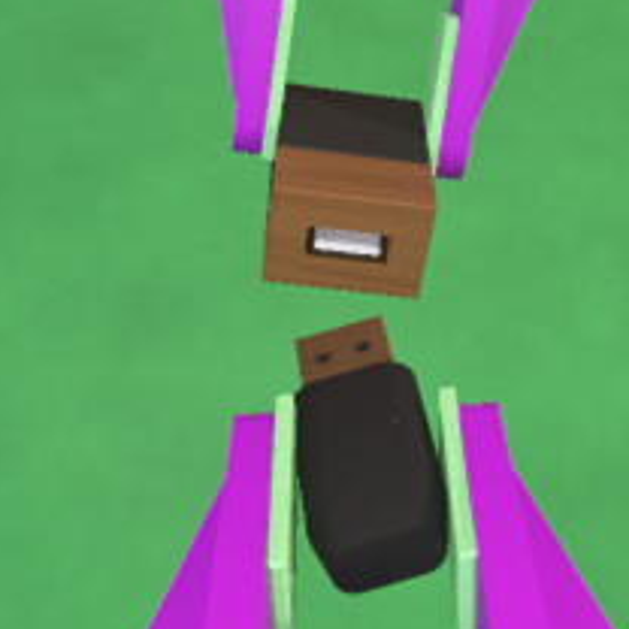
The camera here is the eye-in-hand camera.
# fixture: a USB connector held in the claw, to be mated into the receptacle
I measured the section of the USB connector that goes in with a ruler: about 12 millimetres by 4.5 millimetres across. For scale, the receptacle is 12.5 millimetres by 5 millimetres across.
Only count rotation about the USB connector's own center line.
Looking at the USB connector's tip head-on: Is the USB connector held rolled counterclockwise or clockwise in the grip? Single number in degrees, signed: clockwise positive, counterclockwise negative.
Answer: 12
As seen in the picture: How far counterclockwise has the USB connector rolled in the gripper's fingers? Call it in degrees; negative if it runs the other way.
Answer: 12
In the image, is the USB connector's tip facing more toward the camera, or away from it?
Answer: Away
